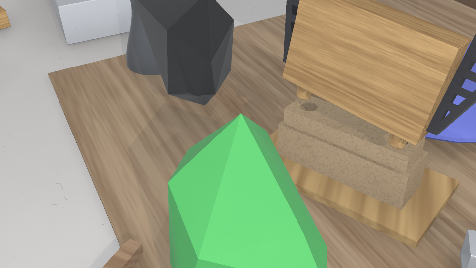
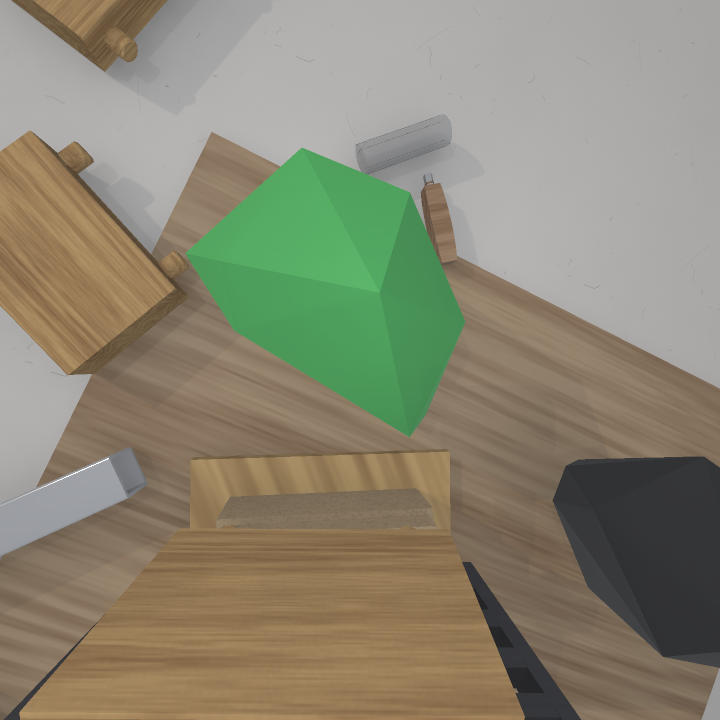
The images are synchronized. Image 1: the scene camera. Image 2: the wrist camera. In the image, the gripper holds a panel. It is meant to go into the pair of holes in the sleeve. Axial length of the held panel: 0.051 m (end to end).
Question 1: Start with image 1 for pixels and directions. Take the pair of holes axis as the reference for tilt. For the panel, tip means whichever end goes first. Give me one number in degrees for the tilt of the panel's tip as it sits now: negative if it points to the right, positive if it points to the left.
+10°
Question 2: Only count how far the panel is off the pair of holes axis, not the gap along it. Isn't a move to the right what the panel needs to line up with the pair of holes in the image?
Yes
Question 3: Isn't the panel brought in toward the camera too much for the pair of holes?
Yes
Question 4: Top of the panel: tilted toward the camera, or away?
Away
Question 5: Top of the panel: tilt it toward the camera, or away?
Toward
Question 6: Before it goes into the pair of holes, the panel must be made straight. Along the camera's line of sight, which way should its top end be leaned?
Toward the camera
